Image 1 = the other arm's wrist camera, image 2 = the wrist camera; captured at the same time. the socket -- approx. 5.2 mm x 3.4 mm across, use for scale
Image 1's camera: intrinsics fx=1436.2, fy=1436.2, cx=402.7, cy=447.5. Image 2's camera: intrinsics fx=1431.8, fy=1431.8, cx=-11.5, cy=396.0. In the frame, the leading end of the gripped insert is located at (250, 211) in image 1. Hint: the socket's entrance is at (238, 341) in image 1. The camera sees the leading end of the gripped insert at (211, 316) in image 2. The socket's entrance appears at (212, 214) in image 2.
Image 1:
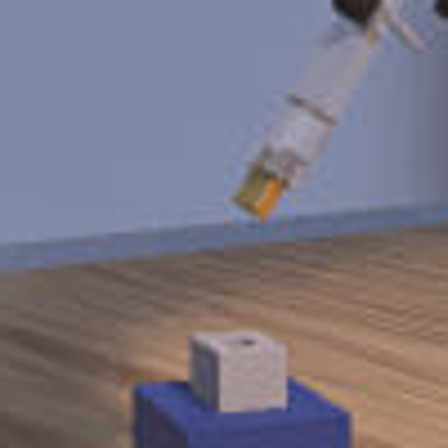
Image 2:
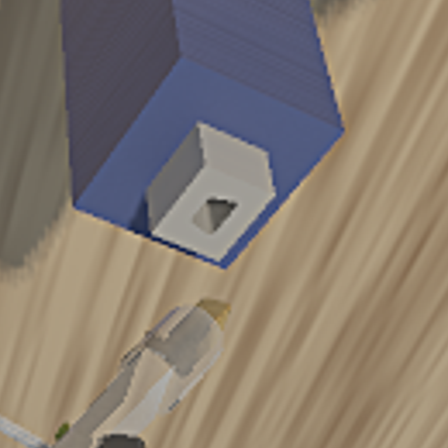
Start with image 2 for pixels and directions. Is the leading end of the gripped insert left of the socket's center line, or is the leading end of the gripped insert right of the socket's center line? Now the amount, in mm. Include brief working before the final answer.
Tip at (211, 316), socket at (212, 214)
Gap along the axis ≈ 16.2 mm
Pushed straight in, it lands at (196, 212)
Its miss has a component of 15.5 px left
Scale that way ≈ 9.33 px/mm
Offset = 15.5 / 9.33 = 1.7 mm
Answer: Left, 1.7 mm

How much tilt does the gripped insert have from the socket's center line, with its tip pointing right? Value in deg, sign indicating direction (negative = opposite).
27

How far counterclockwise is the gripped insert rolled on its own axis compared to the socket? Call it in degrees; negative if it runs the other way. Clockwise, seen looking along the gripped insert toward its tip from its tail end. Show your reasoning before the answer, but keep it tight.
Across its tip, its midline runs from (198, 309) to (225, 324)
Matched to the socket, that would run from (200, 306) to (223, 327)
So it's rolled about 17° counterclockwise
Answer: 17

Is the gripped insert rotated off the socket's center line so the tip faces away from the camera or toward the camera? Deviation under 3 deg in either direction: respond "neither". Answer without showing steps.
Away

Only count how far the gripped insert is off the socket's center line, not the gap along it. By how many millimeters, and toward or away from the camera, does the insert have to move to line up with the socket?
0.8 mm away from the camera.

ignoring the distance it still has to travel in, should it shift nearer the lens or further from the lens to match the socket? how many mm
further from the lens, 0.8 mm

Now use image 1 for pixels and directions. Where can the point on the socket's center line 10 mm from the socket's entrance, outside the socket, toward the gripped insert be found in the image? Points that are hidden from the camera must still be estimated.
(238, 262)

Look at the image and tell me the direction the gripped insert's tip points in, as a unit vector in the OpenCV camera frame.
[-0.51, 0.86, -0.02]

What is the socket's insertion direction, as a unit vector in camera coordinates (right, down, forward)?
[-0.03, 0.95, 0.30]

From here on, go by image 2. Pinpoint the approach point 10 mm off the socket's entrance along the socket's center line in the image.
(222, 277)

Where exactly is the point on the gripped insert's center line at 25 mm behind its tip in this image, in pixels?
(99, 435)

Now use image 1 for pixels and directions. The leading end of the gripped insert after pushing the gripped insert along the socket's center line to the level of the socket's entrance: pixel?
(250, 339)

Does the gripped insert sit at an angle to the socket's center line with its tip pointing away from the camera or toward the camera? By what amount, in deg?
Toward, 15 deg

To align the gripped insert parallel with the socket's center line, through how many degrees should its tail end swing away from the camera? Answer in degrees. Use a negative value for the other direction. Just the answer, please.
-15

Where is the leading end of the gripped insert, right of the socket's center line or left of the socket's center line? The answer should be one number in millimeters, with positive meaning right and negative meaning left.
1.5

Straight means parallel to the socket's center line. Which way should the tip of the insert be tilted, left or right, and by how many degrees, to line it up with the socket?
Right, 31 degrees

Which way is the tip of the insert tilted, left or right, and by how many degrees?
Left, 31 degrees
